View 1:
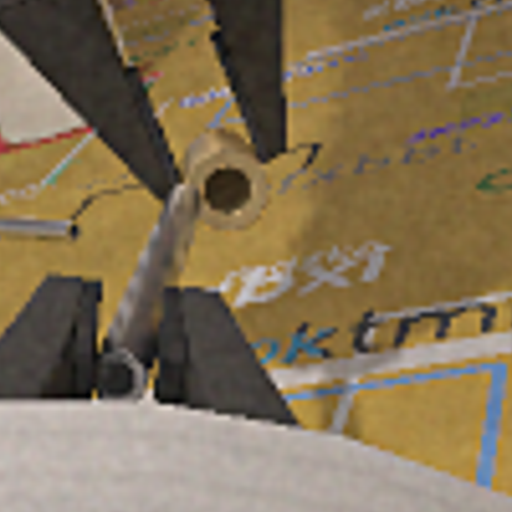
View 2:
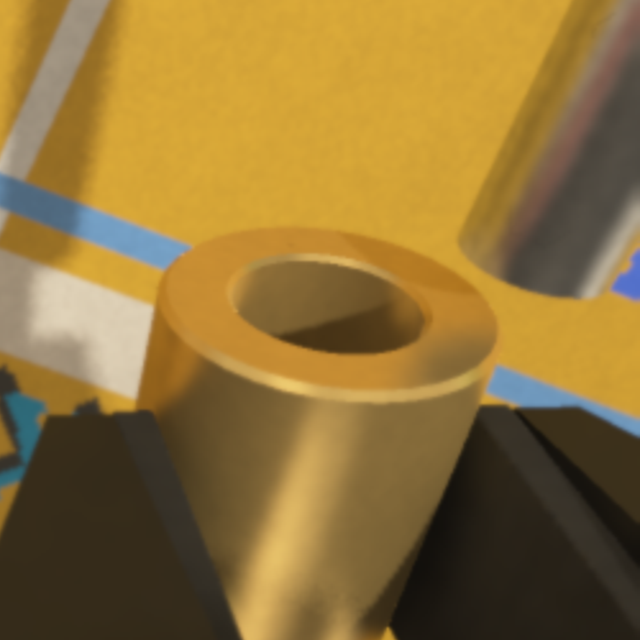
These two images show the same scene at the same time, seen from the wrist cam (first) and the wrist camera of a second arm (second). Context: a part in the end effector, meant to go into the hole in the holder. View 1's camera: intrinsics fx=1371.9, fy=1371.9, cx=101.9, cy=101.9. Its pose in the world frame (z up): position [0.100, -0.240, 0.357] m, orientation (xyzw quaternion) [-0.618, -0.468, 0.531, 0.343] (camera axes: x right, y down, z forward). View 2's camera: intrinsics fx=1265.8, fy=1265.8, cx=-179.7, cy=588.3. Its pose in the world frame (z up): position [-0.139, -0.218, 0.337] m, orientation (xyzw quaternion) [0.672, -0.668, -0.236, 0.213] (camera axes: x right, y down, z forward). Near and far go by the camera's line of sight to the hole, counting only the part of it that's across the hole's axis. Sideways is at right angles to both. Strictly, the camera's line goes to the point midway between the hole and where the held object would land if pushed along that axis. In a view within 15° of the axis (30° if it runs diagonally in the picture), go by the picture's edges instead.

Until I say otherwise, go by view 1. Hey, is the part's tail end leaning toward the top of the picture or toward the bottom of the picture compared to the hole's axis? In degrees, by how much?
Down, 1°
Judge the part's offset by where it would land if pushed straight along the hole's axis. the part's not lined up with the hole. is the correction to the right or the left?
to the right
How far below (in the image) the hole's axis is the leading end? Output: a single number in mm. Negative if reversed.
+1.7
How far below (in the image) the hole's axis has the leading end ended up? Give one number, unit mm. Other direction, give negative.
+1.7
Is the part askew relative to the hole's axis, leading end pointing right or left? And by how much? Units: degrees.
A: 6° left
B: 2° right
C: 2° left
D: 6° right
D
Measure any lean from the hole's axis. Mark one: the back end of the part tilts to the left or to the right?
left
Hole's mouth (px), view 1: [227, 191]
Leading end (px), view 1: [185, 202]
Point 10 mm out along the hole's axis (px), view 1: [230, 200]
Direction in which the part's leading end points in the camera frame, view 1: [0.13, -0.13, 0.98]
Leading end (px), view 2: [534, 258]
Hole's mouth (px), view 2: [328, 301]
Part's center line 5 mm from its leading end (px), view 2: [586, 160]
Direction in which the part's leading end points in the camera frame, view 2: [-0.09, 0.71, 0.70]
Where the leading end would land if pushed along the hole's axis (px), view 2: [510, 315]
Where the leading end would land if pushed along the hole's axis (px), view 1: [184, 199]
